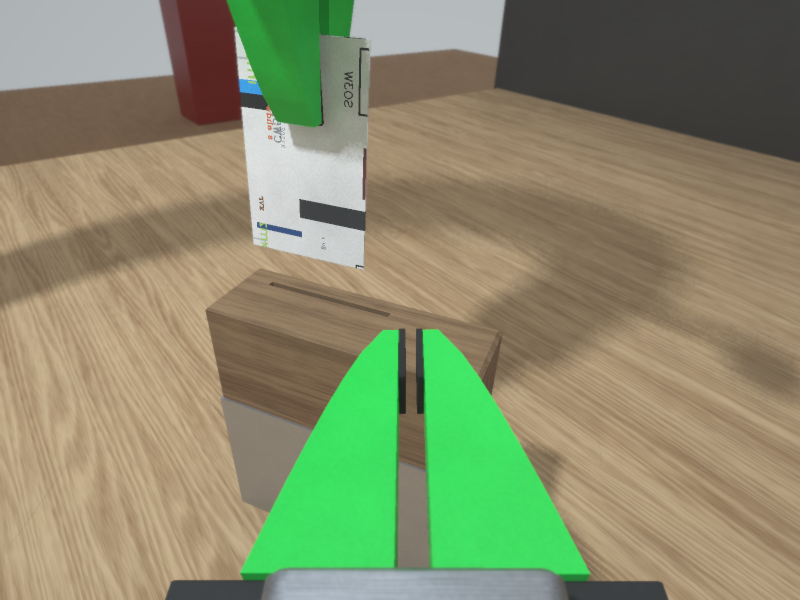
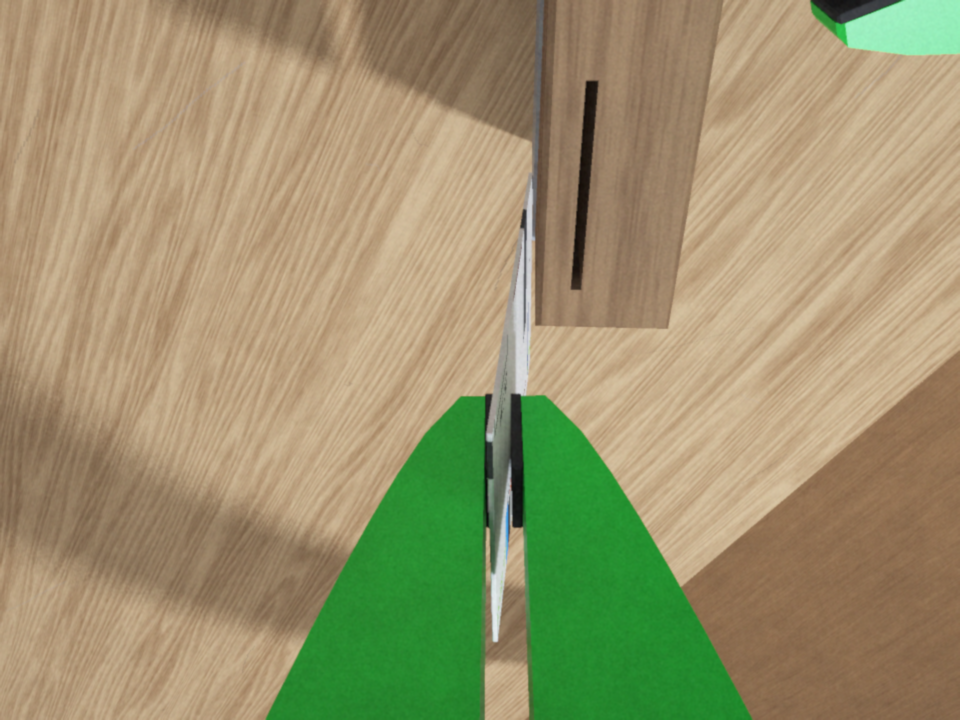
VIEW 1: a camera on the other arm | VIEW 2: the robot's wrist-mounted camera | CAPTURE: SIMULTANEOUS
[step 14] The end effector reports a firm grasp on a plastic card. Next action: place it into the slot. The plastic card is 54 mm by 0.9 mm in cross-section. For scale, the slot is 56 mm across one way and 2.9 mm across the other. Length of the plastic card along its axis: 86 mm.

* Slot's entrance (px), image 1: (327, 298)
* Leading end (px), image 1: (307, 256)
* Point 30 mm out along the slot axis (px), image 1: (324, 232)
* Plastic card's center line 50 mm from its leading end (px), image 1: (303, 138)
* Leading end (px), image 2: (529, 272)
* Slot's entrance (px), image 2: (583, 194)
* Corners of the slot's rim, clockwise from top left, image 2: (585, 80), (598, 80), (581, 290), (570, 289)
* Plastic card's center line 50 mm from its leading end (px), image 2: (511, 407)
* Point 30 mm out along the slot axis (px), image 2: (589, 259)
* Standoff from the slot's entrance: 9.6 mm
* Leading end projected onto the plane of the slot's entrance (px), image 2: (529, 252)
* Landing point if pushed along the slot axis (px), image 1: (308, 275)
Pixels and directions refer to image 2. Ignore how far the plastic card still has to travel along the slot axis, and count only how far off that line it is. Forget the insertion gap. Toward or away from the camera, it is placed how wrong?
Too far away from the camera
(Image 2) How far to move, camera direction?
15.6 mm toward the camera.
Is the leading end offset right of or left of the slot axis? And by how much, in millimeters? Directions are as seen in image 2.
Left, 13.9 mm
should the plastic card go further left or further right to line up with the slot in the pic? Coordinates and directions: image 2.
further right
